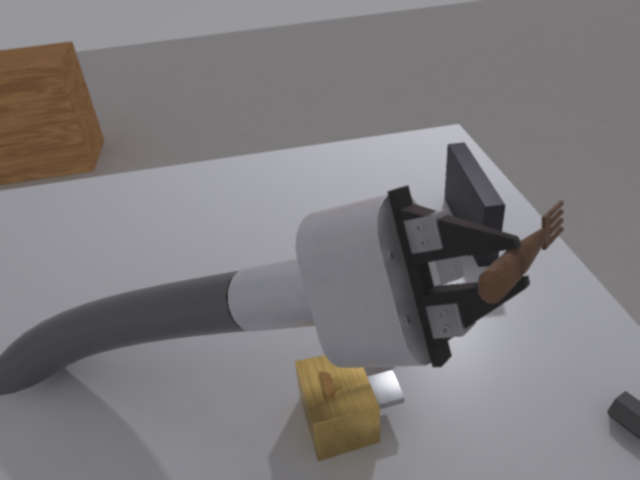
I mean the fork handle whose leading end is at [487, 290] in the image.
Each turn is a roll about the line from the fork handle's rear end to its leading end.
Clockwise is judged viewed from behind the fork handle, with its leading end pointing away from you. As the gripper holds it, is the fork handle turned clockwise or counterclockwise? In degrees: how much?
14° counterclockwise
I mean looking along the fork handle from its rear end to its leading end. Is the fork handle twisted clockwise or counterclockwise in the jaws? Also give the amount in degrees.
14° counterclockwise
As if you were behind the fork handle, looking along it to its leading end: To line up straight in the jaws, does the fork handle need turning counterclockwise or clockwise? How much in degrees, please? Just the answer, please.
14° clockwise
